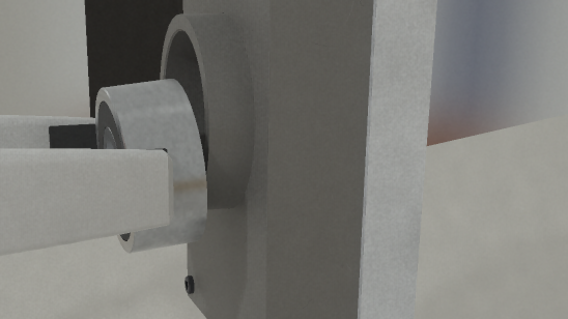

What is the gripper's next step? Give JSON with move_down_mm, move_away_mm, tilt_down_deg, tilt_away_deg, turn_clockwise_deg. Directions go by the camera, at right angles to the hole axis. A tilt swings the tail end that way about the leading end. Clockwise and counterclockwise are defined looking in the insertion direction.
{"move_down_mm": -11.5, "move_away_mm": 5.1, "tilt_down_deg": -5, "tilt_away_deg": 0, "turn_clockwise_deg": 0}

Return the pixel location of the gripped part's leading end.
(182, 161)

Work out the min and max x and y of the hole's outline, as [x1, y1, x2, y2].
[163, 31, 204, 196]

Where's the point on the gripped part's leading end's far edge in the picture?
(163, 160)

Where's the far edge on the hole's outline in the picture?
(163, 118)

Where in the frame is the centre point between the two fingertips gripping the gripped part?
(147, 166)

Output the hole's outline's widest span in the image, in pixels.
165 px

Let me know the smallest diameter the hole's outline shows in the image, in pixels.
41 px

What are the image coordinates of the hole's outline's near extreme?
(204, 111)

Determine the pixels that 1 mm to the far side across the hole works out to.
1.0

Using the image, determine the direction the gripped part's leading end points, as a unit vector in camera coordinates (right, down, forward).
[0.95, -0.19, 0.24]

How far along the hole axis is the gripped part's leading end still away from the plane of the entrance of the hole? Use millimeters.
2.0 mm

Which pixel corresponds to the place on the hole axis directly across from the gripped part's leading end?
(174, 115)

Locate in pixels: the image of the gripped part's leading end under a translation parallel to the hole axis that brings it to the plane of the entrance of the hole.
(189, 160)
